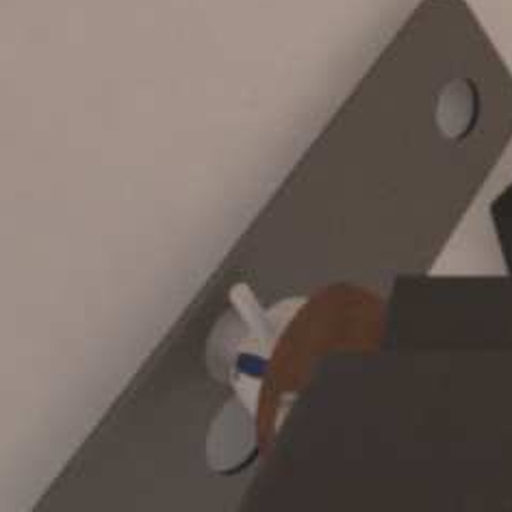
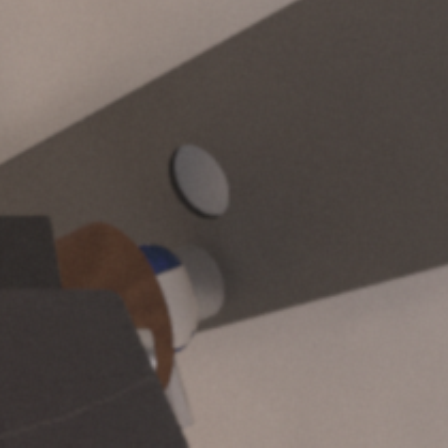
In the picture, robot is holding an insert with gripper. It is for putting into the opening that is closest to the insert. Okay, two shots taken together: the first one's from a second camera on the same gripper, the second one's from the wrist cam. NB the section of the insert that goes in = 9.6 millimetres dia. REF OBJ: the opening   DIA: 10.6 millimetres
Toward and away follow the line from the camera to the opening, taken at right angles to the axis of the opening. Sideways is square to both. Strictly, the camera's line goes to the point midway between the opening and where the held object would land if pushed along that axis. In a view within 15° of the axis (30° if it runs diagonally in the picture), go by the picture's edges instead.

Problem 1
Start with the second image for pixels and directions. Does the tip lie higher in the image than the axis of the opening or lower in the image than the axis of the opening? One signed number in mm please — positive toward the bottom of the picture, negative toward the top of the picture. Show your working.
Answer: Tip at (201, 279), opening at (197, 182)
Gap along the axis ≈ 1.3 mm
Pushed straight in, it lands at (206, 275)
Its miss has a component of 82.1 px toward the bottom of the picture
Scale that way ≈ 7.63 px/mm
Offset = 82.1 / 7.63 = 10.8 mm
=> 10.8
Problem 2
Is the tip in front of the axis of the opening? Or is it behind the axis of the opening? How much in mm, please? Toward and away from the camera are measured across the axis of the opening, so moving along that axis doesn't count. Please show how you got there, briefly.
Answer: The second image: tip at (201, 279), opening at (197, 182)
The first image: tip at (231, 340), opening at (240, 432)
Let g be the gap along the axis, d the offset away from the second image's camera, and s the offset downward in the second image
s ≈ 10.8 mm
In the second image it looks 6.6 mm out along the axis: 0.72 g + 0.69 d - 0.03 s = 6.6
In the first image it looks -9.0 mm across the axis (down is positive): -1.0 d - 0.03 s = -9.0
Solving: g = 1.3 mm, d = 8.7 mm
=> 8.7 mm behind
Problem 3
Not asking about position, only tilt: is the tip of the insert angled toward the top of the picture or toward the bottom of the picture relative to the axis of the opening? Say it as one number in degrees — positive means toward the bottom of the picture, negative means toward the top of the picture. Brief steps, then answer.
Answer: Tip at (201, 279)
10 mm back along its center line: (147, 299)
If it were straight, that would be at (155, 312)
The difference has a component of 14.7 px toward the top of the picture
At about 8.09 px/mm, that's 14.7 / 8.09 = 1.8 mm
Its rear end leans asin(1.8 / 10) = 10° that way, so its tip points toward the bottom of the picture
=> 10
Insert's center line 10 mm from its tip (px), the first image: (287, 362)
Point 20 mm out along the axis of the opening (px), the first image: (337, 481)
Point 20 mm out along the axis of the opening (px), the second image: (101, 241)
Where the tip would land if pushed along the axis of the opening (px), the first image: (225, 338)
